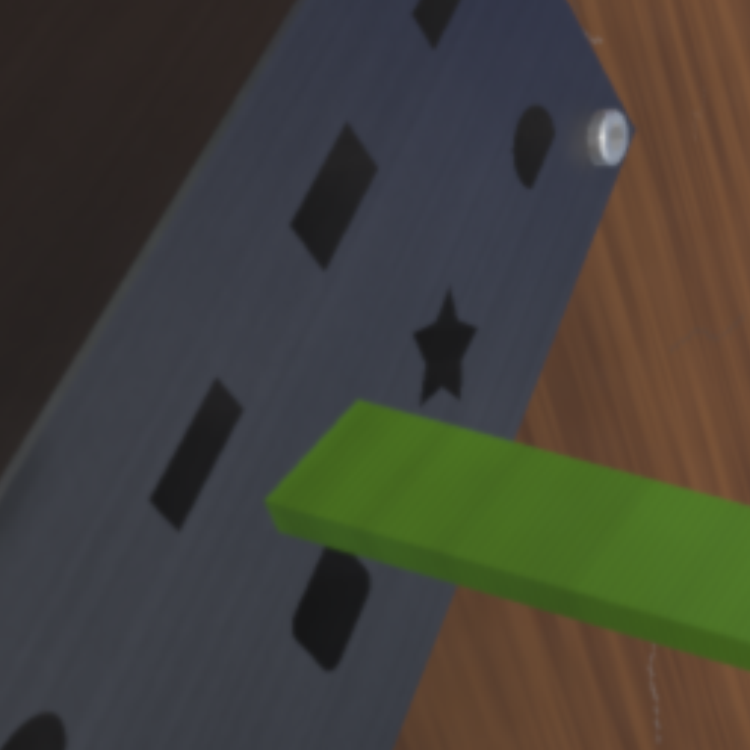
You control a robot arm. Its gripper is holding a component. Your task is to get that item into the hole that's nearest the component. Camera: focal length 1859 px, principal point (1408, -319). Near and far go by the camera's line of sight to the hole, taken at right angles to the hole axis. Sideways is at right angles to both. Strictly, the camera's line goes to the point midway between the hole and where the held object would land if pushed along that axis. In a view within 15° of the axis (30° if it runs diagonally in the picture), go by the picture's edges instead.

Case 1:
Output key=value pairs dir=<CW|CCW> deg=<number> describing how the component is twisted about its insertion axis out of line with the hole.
dir=CW deg=8
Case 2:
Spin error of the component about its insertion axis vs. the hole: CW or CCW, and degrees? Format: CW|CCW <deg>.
CW 8
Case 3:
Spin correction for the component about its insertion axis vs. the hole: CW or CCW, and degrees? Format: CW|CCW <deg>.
CCW 8
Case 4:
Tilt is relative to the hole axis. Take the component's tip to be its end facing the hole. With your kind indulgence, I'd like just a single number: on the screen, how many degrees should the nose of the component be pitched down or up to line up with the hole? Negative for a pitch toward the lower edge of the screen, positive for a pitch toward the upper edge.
-16°
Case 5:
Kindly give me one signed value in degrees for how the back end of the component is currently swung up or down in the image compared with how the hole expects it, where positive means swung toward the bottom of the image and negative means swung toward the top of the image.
+16°
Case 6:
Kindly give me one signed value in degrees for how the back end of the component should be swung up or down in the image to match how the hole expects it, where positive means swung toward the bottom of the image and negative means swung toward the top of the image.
-16°
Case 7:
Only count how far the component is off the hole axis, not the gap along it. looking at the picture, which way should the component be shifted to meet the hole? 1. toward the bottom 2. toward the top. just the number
2
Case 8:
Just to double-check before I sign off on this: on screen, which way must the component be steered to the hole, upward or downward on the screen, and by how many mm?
Upward, 1.2 mm
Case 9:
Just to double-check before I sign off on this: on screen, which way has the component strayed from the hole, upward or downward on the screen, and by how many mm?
Downward, 1.2 mm
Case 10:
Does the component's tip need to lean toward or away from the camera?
It needs to lean toward the camera.
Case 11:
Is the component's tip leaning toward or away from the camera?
It's leaning away from the camera.
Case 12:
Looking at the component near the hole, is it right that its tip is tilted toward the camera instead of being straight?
No
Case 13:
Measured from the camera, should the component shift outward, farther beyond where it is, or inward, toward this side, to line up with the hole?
Outward
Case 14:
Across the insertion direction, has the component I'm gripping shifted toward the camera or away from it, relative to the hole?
It has shifted toward the camera.
